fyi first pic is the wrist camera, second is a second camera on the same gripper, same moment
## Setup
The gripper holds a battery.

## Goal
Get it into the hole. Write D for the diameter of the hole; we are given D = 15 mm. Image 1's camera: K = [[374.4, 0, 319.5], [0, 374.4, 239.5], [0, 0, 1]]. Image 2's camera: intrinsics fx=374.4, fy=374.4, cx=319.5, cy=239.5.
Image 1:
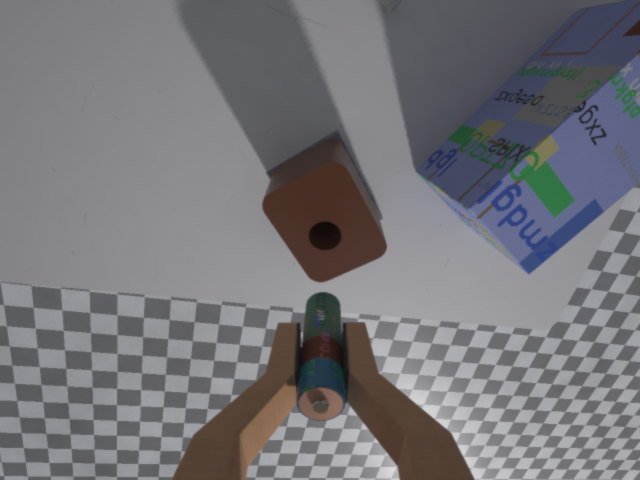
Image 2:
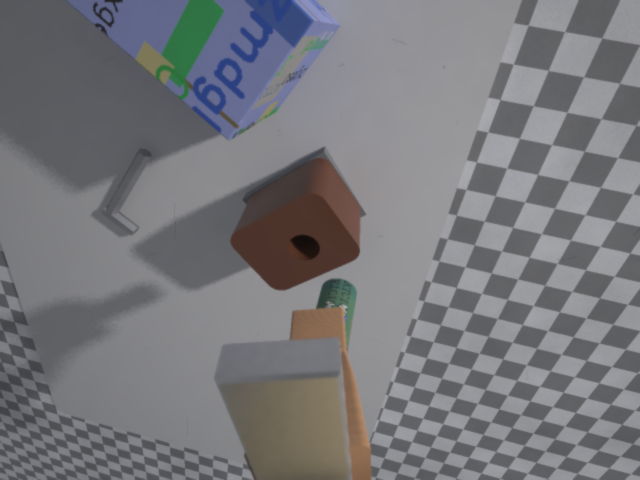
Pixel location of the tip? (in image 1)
(323, 306)
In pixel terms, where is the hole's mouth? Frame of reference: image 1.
(325, 236)
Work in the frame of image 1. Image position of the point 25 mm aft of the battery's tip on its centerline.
(322, 346)
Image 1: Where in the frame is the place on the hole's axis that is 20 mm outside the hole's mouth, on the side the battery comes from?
(325, 260)
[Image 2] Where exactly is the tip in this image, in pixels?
(339, 290)
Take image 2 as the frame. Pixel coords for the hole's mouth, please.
(303, 247)
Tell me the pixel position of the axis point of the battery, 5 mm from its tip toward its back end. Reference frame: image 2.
(337, 299)
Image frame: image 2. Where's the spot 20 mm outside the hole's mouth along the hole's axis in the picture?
(297, 276)
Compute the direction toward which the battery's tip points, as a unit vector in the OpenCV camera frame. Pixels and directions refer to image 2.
[0.19, -0.60, 0.78]
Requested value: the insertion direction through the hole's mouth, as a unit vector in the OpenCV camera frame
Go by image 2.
[0.09, -0.59, 0.80]
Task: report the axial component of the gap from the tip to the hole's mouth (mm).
27.5
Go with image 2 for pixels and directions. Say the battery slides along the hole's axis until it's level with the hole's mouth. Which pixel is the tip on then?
(342, 248)
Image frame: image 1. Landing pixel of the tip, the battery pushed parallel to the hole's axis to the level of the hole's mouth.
(323, 268)
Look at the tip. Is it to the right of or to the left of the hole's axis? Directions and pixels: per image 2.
right
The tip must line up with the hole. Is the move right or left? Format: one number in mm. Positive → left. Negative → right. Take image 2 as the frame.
17.6
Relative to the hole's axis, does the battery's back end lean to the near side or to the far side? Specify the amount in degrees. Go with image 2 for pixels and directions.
2° to the far side
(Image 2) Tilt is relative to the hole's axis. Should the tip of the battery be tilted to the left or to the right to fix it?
The tip should be tilted to the left.
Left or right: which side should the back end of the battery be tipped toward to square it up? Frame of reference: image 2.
Right
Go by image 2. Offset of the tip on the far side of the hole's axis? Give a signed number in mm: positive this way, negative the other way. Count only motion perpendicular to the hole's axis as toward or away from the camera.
-2.7
